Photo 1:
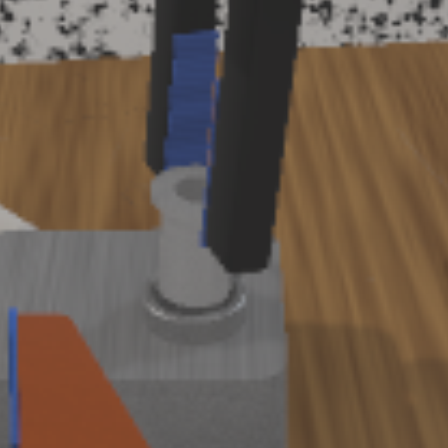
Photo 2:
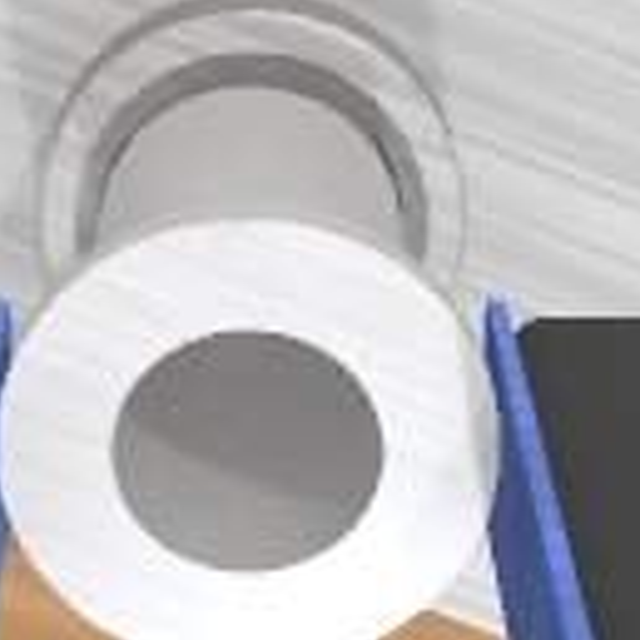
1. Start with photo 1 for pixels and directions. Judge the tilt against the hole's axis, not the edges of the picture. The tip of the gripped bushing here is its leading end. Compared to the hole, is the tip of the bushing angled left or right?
Left.
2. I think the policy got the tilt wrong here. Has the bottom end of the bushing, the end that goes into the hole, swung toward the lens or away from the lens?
toward
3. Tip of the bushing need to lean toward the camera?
No
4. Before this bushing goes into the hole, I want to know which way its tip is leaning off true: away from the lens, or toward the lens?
Toward the lens
